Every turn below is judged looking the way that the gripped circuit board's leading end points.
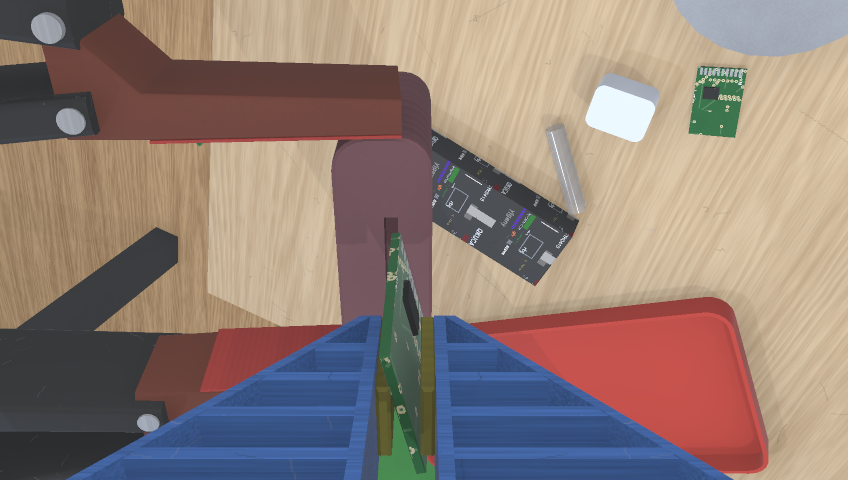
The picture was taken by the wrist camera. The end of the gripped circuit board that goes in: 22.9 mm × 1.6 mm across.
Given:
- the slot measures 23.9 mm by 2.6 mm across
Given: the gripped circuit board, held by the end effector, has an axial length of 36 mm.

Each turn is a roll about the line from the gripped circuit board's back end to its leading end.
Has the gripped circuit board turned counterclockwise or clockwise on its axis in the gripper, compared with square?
Counterclockwise
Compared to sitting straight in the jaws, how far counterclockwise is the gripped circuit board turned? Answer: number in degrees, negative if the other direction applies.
13
